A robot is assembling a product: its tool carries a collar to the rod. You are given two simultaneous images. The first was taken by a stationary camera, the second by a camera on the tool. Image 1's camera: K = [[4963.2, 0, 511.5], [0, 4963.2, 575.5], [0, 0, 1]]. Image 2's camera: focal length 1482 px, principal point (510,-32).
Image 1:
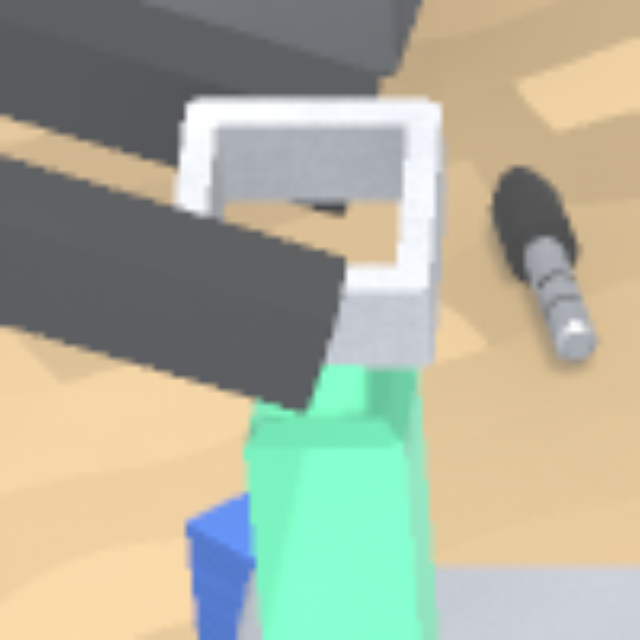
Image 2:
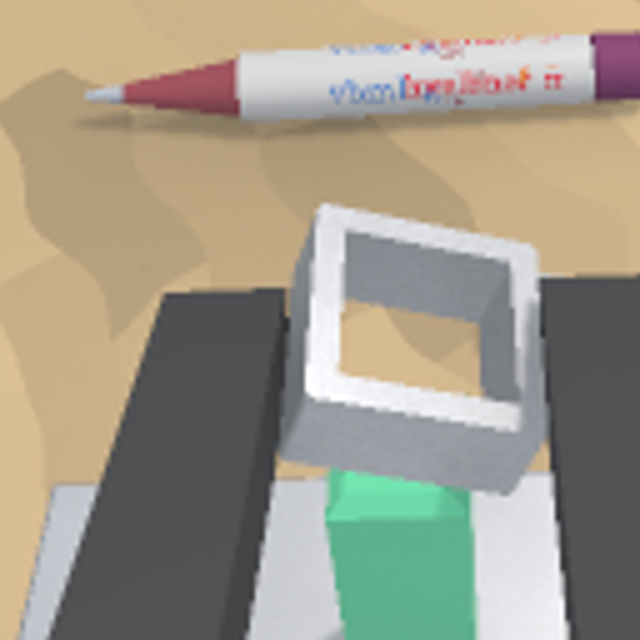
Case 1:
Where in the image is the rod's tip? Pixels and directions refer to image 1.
(330,390)

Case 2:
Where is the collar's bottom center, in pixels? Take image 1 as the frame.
(313,271)

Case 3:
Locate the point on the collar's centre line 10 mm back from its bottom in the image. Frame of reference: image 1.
(306,203)

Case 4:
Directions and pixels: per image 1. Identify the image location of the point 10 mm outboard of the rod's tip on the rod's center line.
(323,303)

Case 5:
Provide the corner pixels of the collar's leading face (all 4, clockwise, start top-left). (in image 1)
(196,177), (447,178), (434,368), (175,367)

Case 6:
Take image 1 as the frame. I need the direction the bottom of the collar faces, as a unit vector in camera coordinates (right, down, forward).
[0.04, 0.62, 0.78]

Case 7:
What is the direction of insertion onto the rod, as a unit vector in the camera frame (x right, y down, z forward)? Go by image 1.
[0.06, 0.85, 0.52]

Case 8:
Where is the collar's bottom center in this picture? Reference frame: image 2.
(398,378)

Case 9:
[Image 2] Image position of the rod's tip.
(398,445)

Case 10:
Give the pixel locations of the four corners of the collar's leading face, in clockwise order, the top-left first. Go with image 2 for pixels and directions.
(292,267), (503,306), (515,498), (275,461)

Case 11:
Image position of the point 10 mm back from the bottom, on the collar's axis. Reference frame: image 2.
(426,322)

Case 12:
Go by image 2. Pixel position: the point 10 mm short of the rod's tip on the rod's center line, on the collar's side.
(393,395)

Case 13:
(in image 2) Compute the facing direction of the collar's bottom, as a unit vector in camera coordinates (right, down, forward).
[-0.33, 0.76, 0.57]

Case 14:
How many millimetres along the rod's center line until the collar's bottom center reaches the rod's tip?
14 mm

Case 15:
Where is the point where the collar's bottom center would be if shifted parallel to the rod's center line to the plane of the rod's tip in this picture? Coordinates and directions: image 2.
(405,449)

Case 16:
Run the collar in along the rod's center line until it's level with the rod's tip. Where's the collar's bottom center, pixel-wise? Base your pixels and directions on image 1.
(324,394)

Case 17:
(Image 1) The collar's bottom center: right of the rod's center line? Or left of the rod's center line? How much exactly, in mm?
1 mm left

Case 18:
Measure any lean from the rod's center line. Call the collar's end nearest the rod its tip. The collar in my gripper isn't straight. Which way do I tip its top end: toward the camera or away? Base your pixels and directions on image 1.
Away from the camera.
